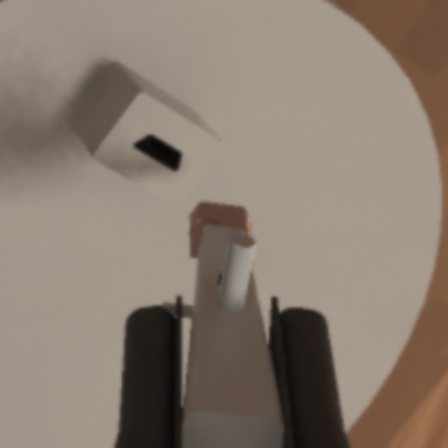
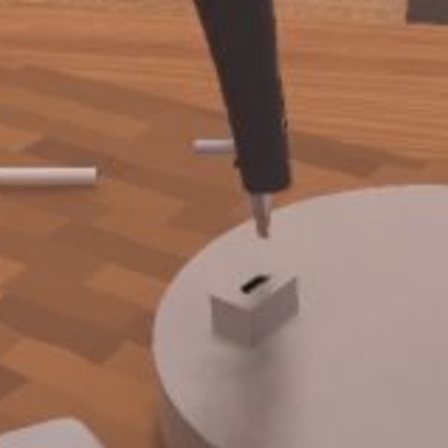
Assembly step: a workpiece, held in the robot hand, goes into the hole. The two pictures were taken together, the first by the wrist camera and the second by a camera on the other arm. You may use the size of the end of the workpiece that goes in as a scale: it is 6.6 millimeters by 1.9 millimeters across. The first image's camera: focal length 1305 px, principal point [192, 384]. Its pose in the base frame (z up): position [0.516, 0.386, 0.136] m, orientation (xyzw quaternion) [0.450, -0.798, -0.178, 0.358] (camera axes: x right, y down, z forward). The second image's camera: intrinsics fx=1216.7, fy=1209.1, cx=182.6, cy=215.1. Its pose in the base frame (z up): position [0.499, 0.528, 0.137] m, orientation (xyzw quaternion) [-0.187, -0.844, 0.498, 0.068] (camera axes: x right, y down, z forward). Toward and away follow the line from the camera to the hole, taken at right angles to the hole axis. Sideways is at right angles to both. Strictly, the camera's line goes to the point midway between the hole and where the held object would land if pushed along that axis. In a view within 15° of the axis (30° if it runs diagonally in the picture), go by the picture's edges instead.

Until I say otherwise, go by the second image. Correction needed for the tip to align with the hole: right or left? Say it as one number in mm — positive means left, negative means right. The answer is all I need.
2.2
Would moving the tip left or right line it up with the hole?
Left
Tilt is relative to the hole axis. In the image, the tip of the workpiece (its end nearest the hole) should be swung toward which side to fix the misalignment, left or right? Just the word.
left
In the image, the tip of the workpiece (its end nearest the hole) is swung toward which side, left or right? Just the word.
right
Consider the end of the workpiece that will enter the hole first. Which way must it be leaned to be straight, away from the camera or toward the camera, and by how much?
Toward the camera, 24.2°
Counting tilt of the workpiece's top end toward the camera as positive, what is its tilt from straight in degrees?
24.2°
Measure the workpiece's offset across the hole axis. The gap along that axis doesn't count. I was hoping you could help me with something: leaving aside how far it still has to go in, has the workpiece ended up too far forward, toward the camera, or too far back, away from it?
back
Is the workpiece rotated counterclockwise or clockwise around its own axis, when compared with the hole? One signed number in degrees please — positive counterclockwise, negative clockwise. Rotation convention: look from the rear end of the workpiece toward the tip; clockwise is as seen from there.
32.3
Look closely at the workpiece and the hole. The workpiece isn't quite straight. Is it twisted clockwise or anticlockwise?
anticlockwise
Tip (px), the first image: [221, 211]
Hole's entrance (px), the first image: [160, 151]
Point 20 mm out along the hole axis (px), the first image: [241, 251]
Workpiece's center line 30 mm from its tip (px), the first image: [229, 380]
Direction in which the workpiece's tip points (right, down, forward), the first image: [-0.01, -0.59, 0.81]
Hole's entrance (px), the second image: [253, 283]
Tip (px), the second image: [264, 224]
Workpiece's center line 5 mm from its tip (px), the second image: [261, 207]
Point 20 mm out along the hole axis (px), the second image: [248, 180]
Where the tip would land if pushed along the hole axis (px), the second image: [266, 274]
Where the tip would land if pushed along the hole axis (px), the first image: [182, 164]
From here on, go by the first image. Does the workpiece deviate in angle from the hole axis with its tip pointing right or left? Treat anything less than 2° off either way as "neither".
Right
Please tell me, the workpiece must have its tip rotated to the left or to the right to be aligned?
To the left.
